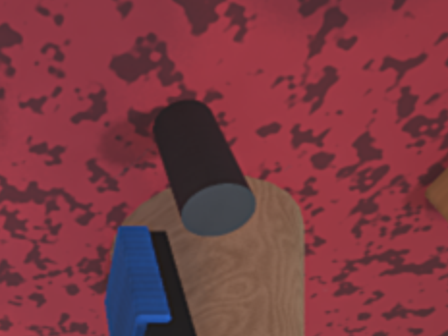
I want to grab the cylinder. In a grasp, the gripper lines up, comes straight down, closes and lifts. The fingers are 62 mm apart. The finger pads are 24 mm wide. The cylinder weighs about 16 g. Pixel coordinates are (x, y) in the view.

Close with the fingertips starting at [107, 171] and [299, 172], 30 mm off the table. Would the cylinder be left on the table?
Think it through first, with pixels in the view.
Way in: clear.
The fingers overlap it by 16 mm from their tips.
Width at the pads: 21 mm
Once gripped, the pads press on it head-on.
Weight: about 16 g
Center of mass: [198, 164], 2 mm horizontally from the middle of where it's gripped
The pads can hold that.
Answer: No
